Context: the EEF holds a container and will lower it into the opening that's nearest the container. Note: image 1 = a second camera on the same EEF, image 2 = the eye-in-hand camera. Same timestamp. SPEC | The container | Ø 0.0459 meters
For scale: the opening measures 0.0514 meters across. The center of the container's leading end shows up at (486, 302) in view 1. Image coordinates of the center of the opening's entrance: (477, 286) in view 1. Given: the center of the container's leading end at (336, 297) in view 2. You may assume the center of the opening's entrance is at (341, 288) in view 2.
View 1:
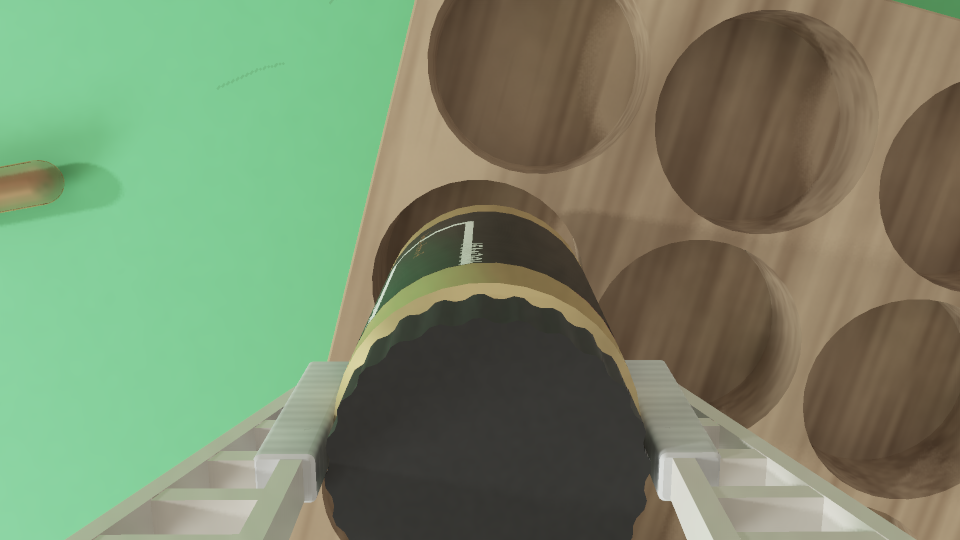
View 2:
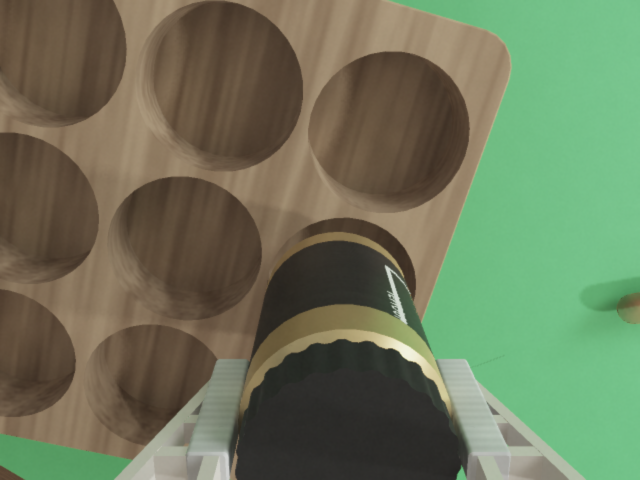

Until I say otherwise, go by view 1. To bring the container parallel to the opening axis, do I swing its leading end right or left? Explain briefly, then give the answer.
Leading end at (486, 302)
50 mm back along its center line: (487, 378)
If it were straight, that would be at (478, 367)
The difference has a component of 8.1 px right
At about 5.74 px/mm, that's 8.1 / 5.74 = 1.4 mm
Its rear end leans asin(1.4 / 50) = 2° that way, so its leading end points left
=> Right

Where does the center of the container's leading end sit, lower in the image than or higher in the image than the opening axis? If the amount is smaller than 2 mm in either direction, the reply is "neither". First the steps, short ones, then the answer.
Leading end at (486, 302), opening at (477, 286)
Gap along the axis ≈ 10.5 mm
Pushed straight in, it lands at (487, 292)
Its miss has a component of 6.1 px down in the image
Scale that way ≈ 4.05 px/mm
Offset = 6.1 / 4.05 = 1.5 mm
=> neither

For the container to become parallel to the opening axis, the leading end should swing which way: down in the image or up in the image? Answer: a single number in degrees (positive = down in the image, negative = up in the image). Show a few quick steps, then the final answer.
Leading end at (486, 302)
50 mm back along its center line: (487, 378)
If it were straight, that would be at (478, 367)
The difference has a component of 10.9 px down in the image
At about 5.51 px/mm, that's 10.9 / 5.51 = 2.0 mm
Its rear end leans asin(2.0 / 50) = 2° that way, so its leading end points up in the image
=> 2

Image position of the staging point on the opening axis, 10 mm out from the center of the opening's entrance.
(476, 295)

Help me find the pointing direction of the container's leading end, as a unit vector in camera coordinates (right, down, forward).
[0.00, -0.23, 0.97]

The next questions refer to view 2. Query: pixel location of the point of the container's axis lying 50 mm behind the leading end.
(341, 374)

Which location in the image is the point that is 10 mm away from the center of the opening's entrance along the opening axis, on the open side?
(343, 301)

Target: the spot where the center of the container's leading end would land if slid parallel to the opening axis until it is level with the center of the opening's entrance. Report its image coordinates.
(334, 284)
